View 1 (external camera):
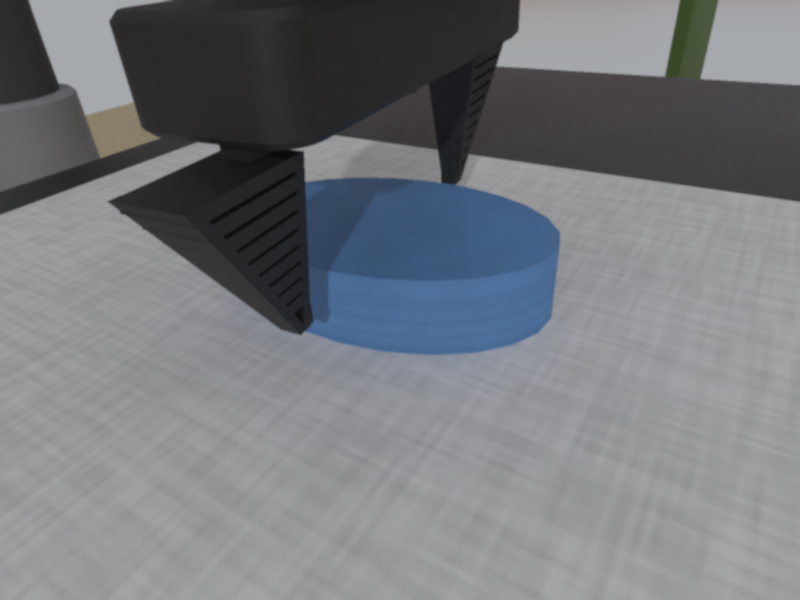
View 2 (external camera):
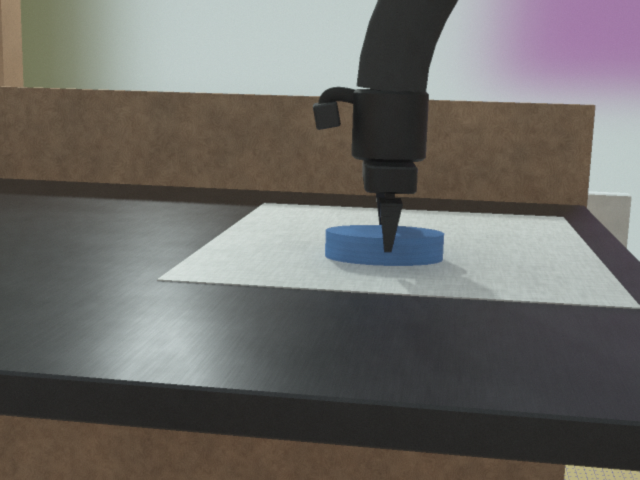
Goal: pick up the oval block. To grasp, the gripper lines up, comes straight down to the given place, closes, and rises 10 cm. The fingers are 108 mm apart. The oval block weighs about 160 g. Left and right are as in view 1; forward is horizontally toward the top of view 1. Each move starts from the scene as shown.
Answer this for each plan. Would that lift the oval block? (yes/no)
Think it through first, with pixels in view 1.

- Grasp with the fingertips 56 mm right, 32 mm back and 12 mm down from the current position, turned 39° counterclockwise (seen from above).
Open fingertips: (503, 237) and (677, 433)
Their height above the table: 6 mm
Way in: clear.
The fingers overlap it by 21 mm from their tips.
They only catch its edge, so the first finger pushes it aside.
Answer: no

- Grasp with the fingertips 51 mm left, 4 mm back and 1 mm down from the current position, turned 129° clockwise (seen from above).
Open fingertips: (219, 200) and (284, 331)
Their height above the table: 17 mm
Way in: clear.
The fingers overlap it by 9 mm from their tips.
They meet a corner or a slope.
That's too steep for friction to hold.
Answer: no

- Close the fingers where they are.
Open fingertips: (304, 319) and (448, 184)
Their height above the table: 18 mm
Way in: clear.
The fingers overlap it by 8 mm from their tips.
Width at the pads: 74 mm
Once gripped, the pads press on it head-on.
Weight: about 160 g
Center of mass: (389, 253), 1 mm horizontally from the middle of where it's gripped
The pads can hold that.
Answer: yes

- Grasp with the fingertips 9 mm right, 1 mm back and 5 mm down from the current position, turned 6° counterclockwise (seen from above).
Open fingertips: (355, 338) and (458, 194)
Their height above the table: 13 mm
Way in: clear.
The fingers overlap it by 14 mm from their tips.
Width at the pads: 74 mm
Once gripped, the pads press on it about 5° from head-on.
Weight: about 160 g
Center of mass: (389, 253), 9 mm horizontally from the middle of where it's gripped
The pads can hold that.
Answer: yes

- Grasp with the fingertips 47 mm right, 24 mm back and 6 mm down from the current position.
Open fingertips: (478, 386) and (571, 214)
Their height above the table: 12 mm
Way in: clear.
The fingers overlap it by 14 mm from their tips.
They meet a corner or a slope.
That's too steep for friction to hold.
Answer: no

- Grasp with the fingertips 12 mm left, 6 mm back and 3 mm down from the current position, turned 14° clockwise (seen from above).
Open fingertips: (227, 329) and (447, 203)
Their height above the table: 15 mm
Way in: clear.
The fingers overlap it by 12 mm from their tips.
Width at the pads: 76 mm
Once gripped, the pads press on it about 5° from head-on.
Weight: about 160 g
Center of mass: (389, 253), 7 mm horizontally from the middle of where it's gripped
The pads can hold that.
Answer: yes

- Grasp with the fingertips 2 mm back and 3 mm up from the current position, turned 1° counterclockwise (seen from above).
Open fingertips: (303, 317) and (446, 180)
Their height above the table: 21 mm
Way in: clear.
The fingers overlap it by 6 mm from their tips.
Width at the pads: 74 mm
Once gripped, the pads press on it head-on.
Weight: about 160 g
Center of mass: (389, 253), 1 mm horizontally from the middle of where it's gripped
The pads can hold that.
Answer: yes

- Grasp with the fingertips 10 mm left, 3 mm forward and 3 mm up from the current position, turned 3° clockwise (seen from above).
Open fingertips: (259, 304) and (429, 177)
Their height above the table: 21 mm
Way in: clear.
The fingers overlap it by 5 mm from their tips.
Width at the pads: 73 mm
Once gripped, the pads press on it about 5° from head-on.
Weight: about 160 g
Center of mass: (389, 253), 11 mm horizontally from the middle of where it's gripped
The pads can hold that.
Answer: yes
